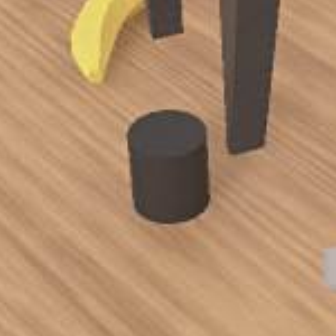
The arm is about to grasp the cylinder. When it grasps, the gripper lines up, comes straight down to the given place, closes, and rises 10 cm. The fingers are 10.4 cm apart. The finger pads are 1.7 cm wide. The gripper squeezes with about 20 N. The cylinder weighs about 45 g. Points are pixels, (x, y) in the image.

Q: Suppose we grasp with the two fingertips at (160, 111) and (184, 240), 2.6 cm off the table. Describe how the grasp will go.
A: It's held firmly, and lifts cleanly.
